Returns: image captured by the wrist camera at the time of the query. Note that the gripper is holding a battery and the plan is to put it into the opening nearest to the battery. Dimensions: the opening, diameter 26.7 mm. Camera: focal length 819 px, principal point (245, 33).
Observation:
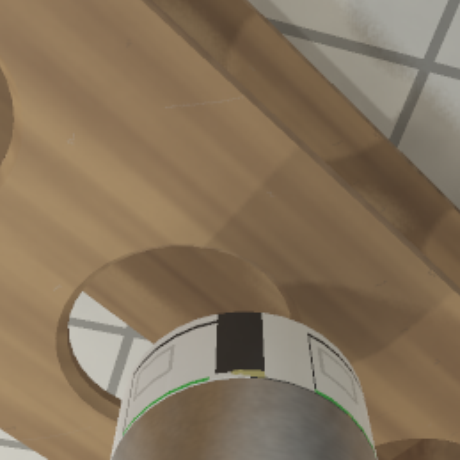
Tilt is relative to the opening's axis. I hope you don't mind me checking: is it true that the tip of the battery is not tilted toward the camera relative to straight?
Yes
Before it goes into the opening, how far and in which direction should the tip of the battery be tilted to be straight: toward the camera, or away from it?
8° toward the camera
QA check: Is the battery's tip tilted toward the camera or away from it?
The tip is tilted 8° away from the camera.
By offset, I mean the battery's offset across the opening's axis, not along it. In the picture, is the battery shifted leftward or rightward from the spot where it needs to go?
It's shifted rightward.
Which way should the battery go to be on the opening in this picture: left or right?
left
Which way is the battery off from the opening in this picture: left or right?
right
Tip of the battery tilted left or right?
Right
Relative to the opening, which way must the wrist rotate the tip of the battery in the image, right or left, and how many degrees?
Left, 3 degrees
